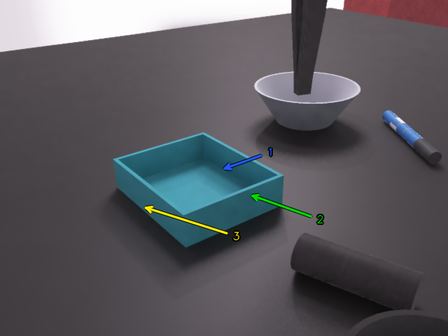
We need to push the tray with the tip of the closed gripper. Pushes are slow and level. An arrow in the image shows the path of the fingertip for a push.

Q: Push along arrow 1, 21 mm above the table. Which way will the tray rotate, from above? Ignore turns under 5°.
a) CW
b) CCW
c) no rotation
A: c

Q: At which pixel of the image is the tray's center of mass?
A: [196, 186]

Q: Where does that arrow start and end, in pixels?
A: From [261, 155] to [224, 168]
